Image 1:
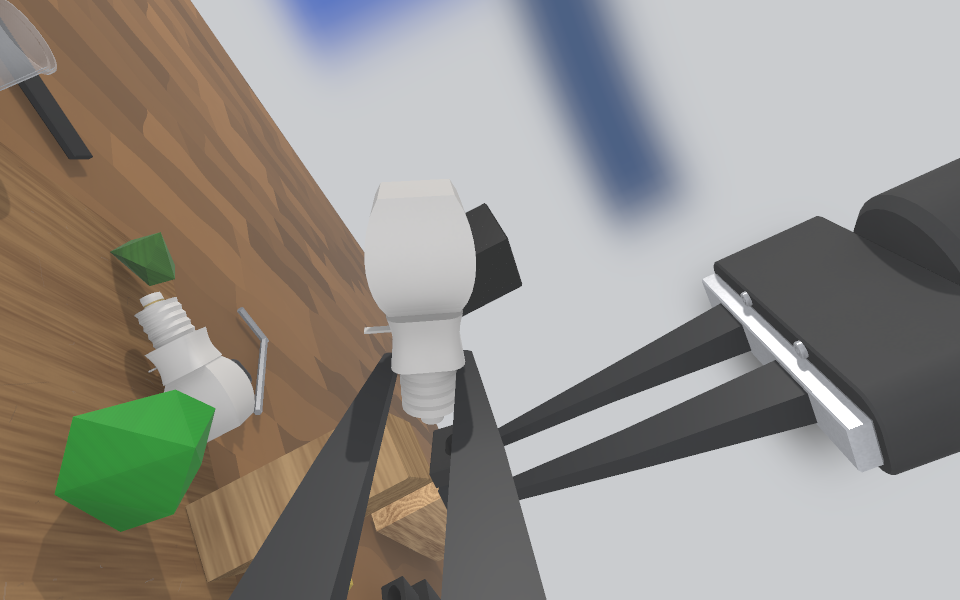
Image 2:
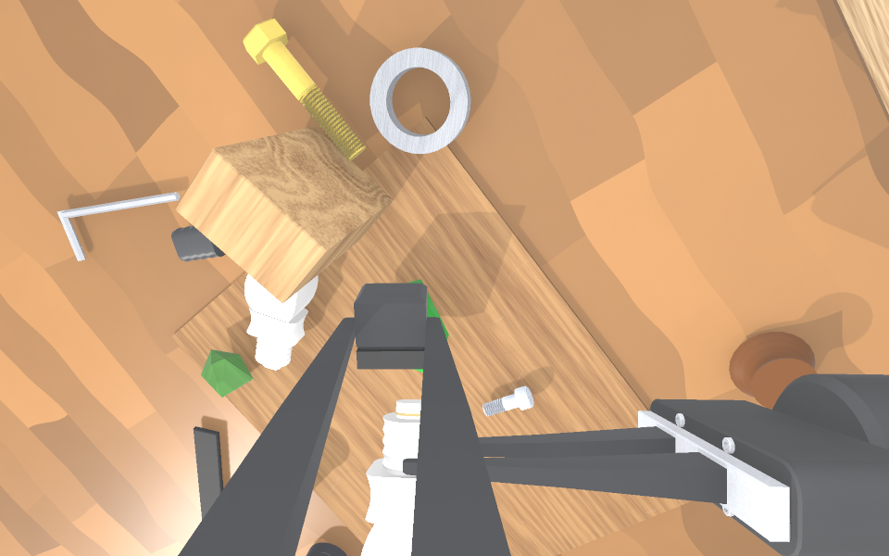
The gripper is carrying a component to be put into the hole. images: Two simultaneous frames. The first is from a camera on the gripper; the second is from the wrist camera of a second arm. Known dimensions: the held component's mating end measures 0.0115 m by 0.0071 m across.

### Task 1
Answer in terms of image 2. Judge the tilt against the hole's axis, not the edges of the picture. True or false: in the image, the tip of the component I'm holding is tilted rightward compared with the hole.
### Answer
True
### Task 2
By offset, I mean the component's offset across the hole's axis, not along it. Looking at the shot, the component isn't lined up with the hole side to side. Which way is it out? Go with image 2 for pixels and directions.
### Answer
Right
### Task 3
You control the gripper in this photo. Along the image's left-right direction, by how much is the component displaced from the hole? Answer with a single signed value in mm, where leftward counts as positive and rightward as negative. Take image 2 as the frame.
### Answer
-6 mm
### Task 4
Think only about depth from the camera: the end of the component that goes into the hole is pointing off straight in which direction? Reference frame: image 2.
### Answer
Away from the camera
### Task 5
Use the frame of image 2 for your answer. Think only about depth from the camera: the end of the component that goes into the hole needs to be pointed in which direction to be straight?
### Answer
Toward the camera
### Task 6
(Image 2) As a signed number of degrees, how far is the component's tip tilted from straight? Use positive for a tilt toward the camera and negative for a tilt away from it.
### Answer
-18°
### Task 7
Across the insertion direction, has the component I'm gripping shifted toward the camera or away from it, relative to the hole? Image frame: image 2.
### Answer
It has shifted away from the camera.
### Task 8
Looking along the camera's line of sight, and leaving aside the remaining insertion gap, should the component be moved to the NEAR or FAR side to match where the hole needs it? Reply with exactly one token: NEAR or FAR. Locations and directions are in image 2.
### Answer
NEAR
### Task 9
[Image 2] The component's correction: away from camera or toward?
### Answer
Toward the camera.
